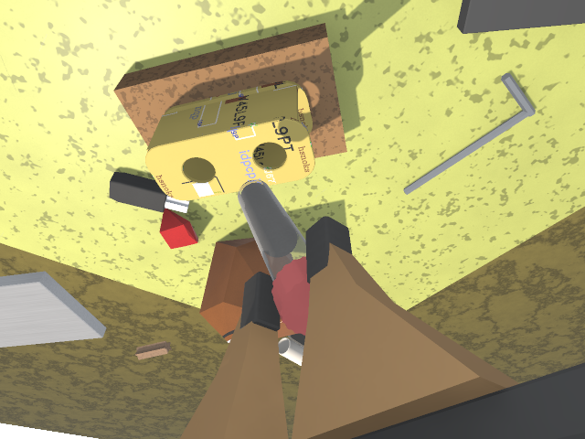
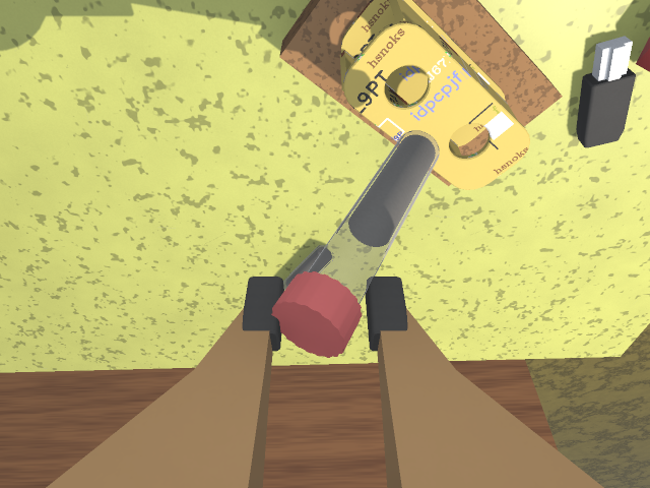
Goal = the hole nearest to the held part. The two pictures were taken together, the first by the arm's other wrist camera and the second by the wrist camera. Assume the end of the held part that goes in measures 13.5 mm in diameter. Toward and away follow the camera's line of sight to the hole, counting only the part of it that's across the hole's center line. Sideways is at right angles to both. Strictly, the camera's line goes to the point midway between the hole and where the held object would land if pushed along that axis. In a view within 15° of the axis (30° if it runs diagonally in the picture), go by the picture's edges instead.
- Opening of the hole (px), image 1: (270, 157)
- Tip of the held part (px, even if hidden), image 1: (254, 194)
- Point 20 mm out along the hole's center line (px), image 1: (268, 185)
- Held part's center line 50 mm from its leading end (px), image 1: (287, 254)
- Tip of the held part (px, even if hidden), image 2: (418, 148)
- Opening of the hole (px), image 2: (406, 88)
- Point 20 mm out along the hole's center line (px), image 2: (414, 116)
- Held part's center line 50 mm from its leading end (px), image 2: (355, 251)
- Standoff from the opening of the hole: 29.2 mm
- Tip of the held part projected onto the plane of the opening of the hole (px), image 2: (406, 103)
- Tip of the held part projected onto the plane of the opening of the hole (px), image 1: (258, 151)
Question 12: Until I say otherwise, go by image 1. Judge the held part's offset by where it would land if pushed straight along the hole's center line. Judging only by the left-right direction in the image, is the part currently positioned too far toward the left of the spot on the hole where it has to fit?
Yes
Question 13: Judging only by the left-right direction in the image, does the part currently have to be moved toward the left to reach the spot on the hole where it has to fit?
No
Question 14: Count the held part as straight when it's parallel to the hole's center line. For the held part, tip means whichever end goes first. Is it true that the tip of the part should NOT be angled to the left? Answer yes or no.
yes
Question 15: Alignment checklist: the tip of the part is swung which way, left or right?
left
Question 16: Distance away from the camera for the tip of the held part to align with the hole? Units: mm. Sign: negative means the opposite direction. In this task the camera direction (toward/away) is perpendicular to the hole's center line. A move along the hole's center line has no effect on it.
2.3
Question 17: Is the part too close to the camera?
Yes.
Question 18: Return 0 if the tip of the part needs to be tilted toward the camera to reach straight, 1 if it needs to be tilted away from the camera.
0
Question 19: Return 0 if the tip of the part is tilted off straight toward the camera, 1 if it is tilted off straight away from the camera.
1
